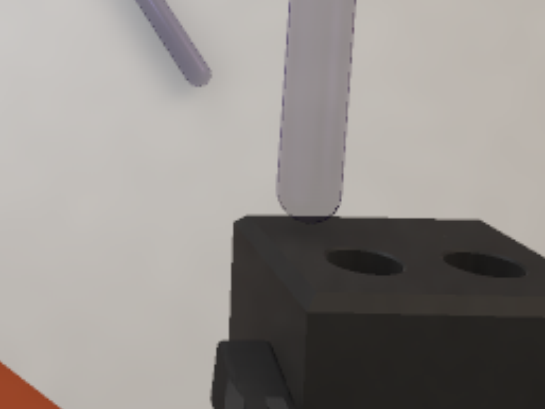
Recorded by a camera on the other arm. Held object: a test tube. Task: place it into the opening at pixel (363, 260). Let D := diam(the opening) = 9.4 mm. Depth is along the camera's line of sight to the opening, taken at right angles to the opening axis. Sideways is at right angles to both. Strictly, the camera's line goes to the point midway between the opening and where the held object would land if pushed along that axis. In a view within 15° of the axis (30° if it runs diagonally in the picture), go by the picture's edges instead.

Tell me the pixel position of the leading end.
(306, 221)
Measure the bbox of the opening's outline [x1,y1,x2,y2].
[325, 247, 403, 274]
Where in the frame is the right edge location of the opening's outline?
(403, 266)
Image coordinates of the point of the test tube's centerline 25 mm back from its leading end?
(318, 46)
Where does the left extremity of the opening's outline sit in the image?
(325, 254)
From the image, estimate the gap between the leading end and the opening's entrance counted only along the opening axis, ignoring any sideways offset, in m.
0.0019 m
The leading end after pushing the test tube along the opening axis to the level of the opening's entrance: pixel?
(306, 234)
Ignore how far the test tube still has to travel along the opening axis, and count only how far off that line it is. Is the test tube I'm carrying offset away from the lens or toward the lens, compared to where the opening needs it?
It's offset away from the lens.
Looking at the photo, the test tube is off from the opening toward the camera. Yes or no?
No
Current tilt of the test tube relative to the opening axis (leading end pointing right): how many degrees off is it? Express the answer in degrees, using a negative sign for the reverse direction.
-1
